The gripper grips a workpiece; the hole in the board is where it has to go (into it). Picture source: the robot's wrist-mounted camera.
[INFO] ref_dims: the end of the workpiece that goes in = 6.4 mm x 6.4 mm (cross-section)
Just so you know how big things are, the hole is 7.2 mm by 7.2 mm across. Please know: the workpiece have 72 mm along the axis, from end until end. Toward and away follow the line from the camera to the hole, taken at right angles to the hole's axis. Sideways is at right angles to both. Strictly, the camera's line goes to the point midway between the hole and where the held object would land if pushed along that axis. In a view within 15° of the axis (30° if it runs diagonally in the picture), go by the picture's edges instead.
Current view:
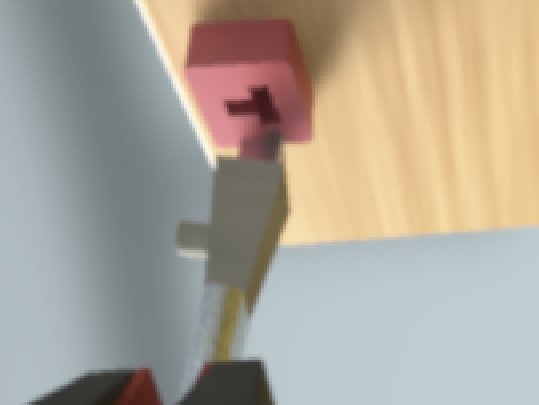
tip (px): (263, 143)
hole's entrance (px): (251, 107)
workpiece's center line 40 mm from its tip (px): (218, 346)
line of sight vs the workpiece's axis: 43.6°
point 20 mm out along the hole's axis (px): (242, 203)
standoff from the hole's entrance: 0.04 cm
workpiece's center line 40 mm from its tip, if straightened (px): (247, 349)
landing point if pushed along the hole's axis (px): (263, 141)

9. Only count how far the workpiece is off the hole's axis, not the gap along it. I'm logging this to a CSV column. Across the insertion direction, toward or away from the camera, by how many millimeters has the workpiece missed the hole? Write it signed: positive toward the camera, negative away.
-6.5

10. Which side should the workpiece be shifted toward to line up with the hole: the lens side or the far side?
the lens side

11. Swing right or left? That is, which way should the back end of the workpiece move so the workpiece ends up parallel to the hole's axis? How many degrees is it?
right, 5.2°

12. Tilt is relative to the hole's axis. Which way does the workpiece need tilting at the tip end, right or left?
Left
